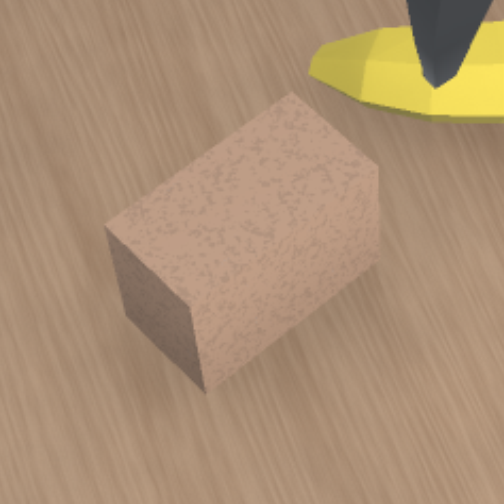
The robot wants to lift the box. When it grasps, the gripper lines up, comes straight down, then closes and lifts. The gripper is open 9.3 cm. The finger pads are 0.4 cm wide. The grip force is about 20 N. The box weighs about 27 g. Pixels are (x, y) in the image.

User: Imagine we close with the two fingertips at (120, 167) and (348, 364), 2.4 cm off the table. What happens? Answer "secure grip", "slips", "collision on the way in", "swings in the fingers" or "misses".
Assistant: secure grip
